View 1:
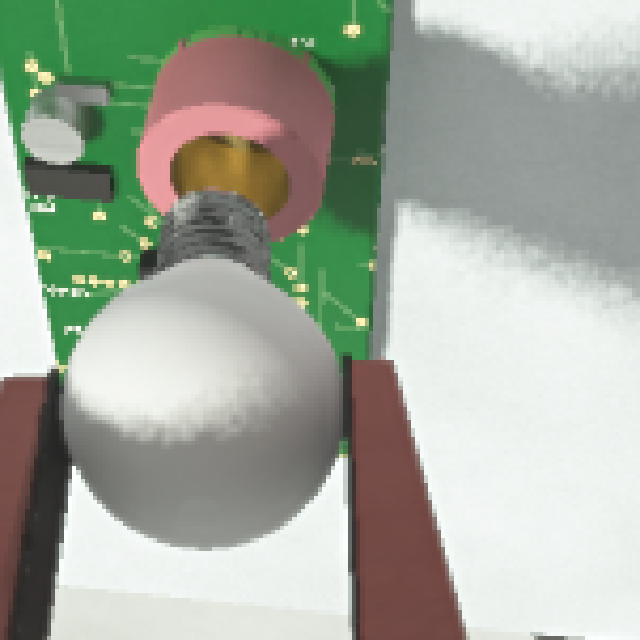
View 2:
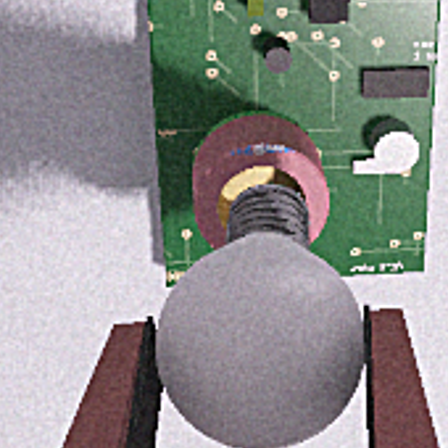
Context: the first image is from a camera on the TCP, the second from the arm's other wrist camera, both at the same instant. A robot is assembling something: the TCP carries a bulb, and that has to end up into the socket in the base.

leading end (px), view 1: [215, 232]
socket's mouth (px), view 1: [229, 180]
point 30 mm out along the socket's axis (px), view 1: [185, 396]
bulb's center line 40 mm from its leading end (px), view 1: [200, 505]
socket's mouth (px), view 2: [262, 206]
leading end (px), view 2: [269, 214]
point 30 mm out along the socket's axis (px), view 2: [278, 316]
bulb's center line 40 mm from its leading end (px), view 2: [256, 418]
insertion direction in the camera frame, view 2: [-0.17, -0.63, 0.76]
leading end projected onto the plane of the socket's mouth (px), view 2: [266, 195]
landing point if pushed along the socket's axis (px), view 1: [223, 192]

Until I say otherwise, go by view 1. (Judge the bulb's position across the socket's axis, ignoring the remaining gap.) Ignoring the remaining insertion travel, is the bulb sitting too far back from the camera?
Yes.

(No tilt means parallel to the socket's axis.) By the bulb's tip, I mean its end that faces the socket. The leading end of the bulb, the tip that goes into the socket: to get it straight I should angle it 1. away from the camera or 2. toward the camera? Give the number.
2

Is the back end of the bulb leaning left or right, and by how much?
Right, 5.1°

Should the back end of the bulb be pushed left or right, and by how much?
Left, 5.1°
